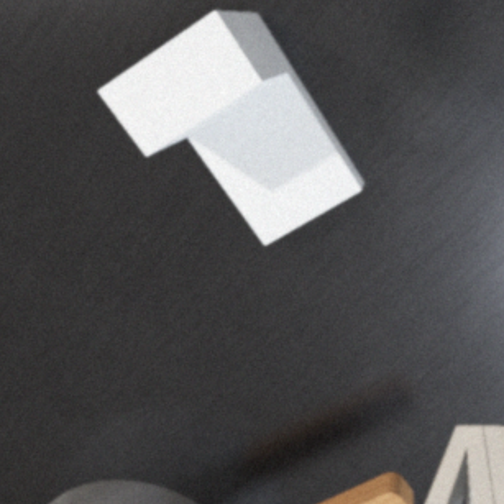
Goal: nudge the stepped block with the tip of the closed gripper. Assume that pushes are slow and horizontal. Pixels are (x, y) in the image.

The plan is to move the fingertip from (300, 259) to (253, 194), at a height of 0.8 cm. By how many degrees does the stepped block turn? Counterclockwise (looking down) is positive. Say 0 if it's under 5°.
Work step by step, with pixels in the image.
In the image, it goes mostly up.
The center of mass is at (233, 110). Projected to the push's height, it's at (241, 106).
The push's line passes left of the center of mass.
Pushing up, left of the center of mass, turns it clockwise.
Answer: -11
